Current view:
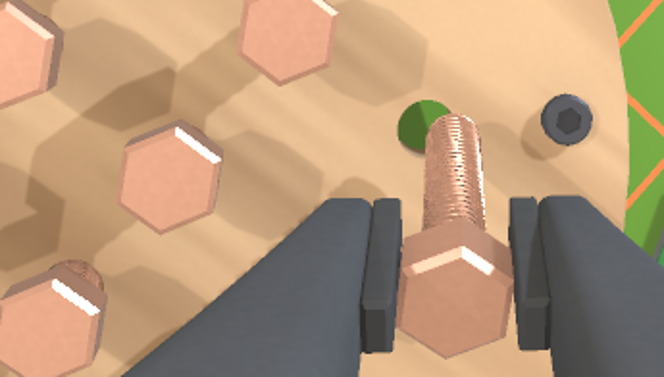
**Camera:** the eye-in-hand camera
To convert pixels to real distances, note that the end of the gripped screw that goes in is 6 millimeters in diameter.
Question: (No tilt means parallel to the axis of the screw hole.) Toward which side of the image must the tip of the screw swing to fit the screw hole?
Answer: Left
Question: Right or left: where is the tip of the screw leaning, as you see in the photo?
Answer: right
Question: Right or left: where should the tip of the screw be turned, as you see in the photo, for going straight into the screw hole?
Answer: left
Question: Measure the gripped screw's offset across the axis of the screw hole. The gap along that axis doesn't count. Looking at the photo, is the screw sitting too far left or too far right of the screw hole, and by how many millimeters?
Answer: Too far right, 2.3 mm
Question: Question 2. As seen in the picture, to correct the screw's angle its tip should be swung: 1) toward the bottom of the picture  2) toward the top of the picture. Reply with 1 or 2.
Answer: 1
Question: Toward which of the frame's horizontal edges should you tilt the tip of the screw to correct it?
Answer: Toward the bottom edge
